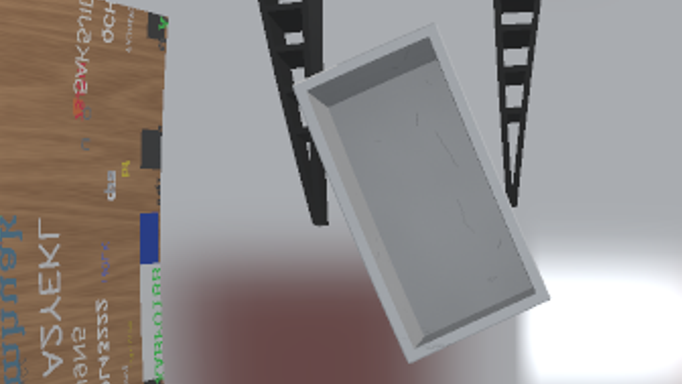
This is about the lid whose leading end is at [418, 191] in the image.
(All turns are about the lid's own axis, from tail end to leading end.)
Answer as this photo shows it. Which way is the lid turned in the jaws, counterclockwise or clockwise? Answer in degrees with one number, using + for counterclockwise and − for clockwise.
19
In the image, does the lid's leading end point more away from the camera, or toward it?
toward
